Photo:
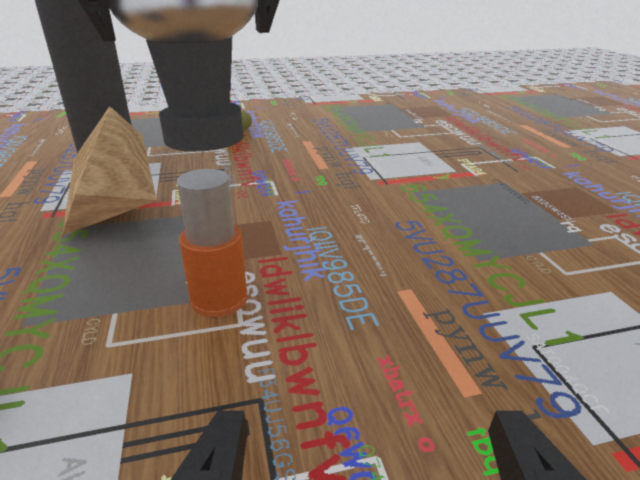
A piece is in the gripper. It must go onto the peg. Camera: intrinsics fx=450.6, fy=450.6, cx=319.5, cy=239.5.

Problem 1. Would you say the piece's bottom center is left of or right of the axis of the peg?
right
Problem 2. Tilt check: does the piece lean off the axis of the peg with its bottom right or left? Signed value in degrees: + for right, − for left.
1
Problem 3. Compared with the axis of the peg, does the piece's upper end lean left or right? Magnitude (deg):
1 degree left
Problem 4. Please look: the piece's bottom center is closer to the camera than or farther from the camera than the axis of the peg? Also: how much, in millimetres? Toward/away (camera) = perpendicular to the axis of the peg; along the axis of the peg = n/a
3.8 mm closer
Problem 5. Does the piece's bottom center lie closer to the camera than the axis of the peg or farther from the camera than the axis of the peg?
closer
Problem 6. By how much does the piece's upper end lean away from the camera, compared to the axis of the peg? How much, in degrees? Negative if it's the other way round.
1
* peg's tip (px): (202, 178)
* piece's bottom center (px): (204, 138)
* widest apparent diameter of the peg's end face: 52 px
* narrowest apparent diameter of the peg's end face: 20 px
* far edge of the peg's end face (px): (201, 169)
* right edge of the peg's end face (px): (228, 176)
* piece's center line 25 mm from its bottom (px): (196, 81)
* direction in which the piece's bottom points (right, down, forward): [0.01, 0.86, 0.51]
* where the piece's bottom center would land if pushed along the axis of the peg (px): (210, 181)
